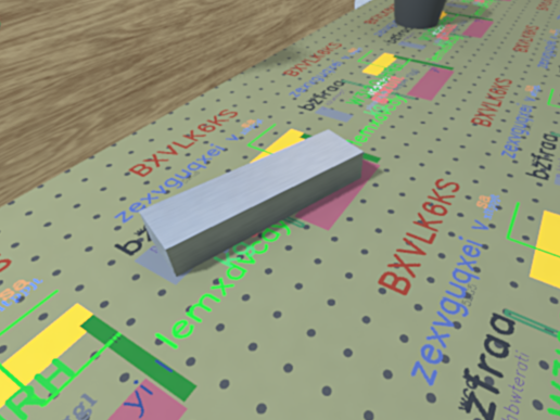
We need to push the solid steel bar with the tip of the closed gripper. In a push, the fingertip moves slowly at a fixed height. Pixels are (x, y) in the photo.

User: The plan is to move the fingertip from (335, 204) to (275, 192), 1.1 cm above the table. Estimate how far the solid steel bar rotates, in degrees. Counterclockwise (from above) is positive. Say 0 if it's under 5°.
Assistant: 11
